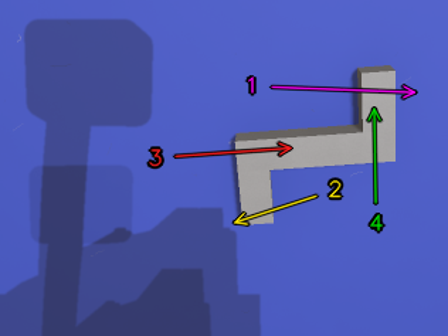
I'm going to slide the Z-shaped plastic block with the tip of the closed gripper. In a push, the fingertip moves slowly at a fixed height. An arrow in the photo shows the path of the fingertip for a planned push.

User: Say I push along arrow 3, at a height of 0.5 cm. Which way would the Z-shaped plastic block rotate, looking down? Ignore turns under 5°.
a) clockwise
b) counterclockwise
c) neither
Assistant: c
